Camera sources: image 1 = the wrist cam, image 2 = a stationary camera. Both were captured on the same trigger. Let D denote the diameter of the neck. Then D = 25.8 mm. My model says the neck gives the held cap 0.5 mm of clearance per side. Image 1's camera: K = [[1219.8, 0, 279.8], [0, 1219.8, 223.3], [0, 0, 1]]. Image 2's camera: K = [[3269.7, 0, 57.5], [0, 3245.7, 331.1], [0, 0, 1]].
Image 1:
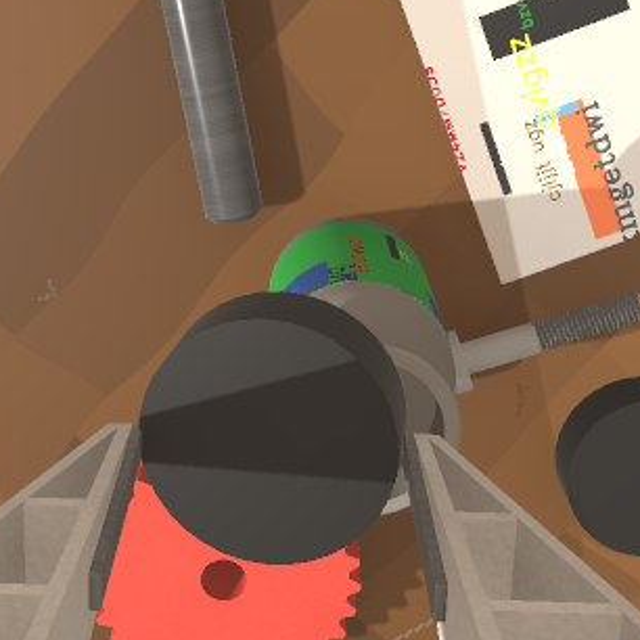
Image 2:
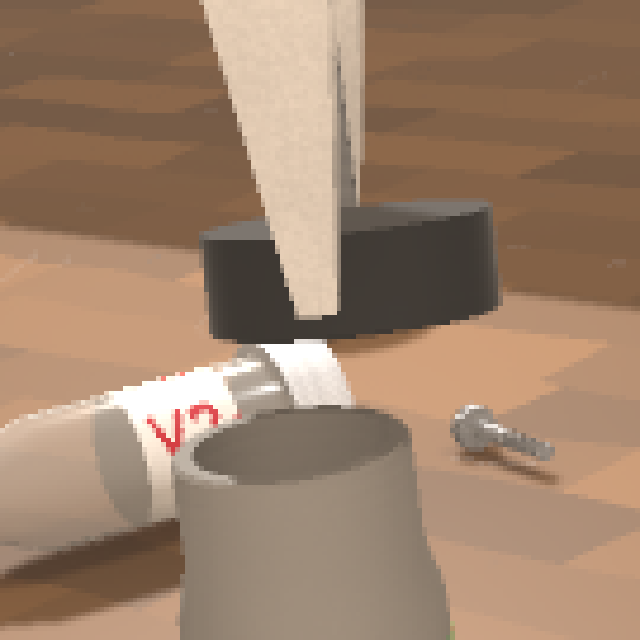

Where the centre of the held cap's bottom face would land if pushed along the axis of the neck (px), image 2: (365, 402)
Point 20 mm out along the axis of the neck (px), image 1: (377, 502)
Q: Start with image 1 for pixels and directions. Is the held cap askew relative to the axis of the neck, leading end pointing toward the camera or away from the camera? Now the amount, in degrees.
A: 1° away
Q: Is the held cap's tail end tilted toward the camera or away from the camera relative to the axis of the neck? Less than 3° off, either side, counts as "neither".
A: neither
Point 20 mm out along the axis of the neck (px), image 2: (266, 265)
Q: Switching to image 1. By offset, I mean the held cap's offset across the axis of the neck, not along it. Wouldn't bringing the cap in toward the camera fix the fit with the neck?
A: No
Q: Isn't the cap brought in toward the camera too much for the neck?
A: Yes
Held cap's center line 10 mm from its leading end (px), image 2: (345, 229)
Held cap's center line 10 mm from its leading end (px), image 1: (268, 441)
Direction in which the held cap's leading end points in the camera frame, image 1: [0.18, -0.25, 0.95]
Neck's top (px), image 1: (367, 433)
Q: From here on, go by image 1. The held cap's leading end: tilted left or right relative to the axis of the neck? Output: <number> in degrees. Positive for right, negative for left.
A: 10
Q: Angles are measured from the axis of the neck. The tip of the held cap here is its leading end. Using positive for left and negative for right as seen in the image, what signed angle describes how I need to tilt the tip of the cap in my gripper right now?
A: 10°
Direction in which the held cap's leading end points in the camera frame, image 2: [0.12, 0.99, 0.11]
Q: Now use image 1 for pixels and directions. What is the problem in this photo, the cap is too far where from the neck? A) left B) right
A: A
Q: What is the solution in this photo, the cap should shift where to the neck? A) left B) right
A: B
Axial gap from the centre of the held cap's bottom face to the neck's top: 9.6 mm
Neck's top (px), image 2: (290, 443)
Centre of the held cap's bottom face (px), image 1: (282, 408)
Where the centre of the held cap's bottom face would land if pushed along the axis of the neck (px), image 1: (283, 380)
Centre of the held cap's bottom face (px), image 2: (355, 320)
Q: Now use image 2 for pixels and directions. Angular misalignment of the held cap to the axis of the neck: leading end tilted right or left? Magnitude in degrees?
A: 1° left
